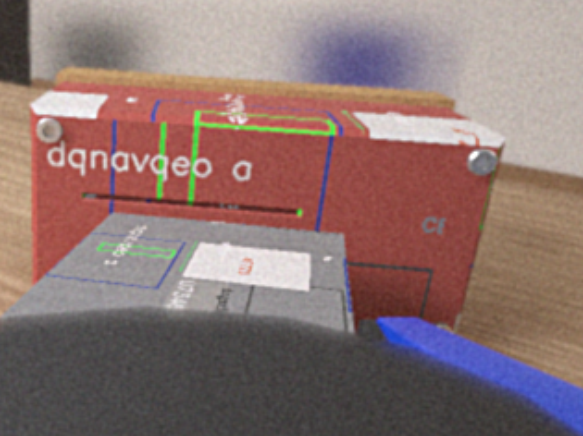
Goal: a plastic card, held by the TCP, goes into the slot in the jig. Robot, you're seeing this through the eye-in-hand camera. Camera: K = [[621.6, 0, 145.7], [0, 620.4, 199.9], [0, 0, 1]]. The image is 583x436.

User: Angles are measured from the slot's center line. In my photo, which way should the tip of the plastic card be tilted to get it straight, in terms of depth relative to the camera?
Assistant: Toward the camera
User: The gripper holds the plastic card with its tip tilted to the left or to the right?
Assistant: The tip is tilted to the right.
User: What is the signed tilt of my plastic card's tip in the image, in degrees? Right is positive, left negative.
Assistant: 10°
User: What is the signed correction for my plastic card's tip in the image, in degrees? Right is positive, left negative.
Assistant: -10°
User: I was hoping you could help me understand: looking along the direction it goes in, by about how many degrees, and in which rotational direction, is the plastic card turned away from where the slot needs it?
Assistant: 3° counterclockwise
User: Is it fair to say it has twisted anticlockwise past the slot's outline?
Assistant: Yes
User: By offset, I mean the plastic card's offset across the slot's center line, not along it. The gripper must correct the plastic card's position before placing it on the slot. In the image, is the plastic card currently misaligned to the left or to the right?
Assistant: To the right
